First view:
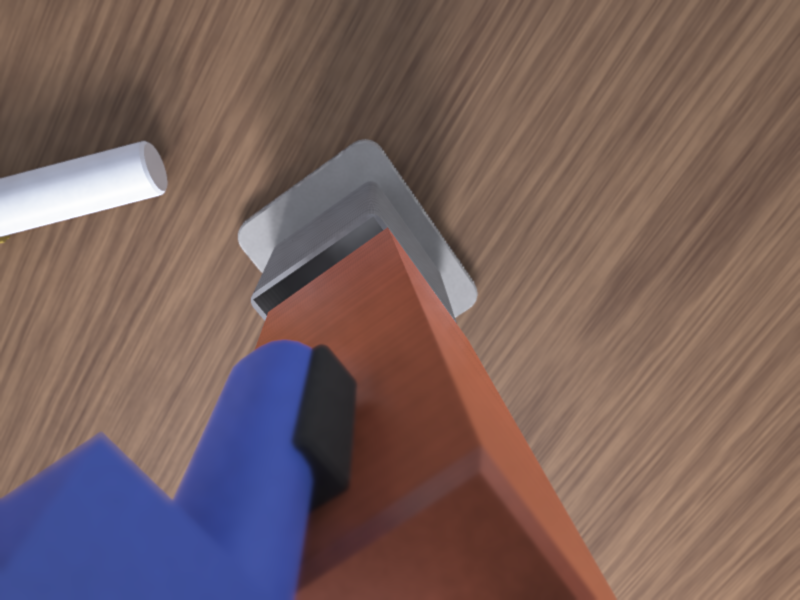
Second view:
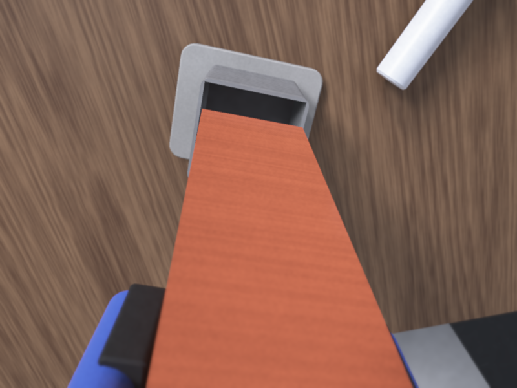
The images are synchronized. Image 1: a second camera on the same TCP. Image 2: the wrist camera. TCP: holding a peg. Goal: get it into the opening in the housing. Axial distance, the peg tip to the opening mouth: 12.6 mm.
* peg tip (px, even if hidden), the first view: (370, 325)
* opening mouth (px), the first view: (356, 315)
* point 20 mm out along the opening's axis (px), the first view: (354, 347)
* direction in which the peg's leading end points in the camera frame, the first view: [-0.09, -0.27, 0.96]
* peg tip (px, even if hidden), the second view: (243, 162)
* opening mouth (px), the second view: (246, 141)
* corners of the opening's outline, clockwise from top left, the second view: (204, 81), (306, 102), (283, 194), (189, 177)
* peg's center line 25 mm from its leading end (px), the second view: (245, 196)
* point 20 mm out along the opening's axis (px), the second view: (245, 157)
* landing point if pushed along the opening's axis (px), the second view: (243, 152)
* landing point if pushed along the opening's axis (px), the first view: (370, 306)
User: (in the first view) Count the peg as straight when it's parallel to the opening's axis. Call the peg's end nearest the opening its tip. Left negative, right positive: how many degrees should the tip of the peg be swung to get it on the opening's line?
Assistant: 2°
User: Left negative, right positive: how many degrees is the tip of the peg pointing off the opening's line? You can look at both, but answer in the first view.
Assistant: -2°
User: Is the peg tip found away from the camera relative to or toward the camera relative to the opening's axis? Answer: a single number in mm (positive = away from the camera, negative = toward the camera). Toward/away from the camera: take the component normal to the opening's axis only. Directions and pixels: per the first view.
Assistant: -2.6
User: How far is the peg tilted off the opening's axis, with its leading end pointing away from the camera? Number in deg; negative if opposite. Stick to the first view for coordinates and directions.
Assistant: 5
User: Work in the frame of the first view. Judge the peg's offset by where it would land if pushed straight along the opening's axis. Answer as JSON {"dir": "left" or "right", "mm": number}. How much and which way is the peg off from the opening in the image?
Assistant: {"dir": "right", "mm": 3.7}
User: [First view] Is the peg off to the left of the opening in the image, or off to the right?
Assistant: It's off to the right.
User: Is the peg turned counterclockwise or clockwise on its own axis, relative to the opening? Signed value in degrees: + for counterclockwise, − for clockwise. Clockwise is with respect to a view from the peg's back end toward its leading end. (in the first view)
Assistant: 0
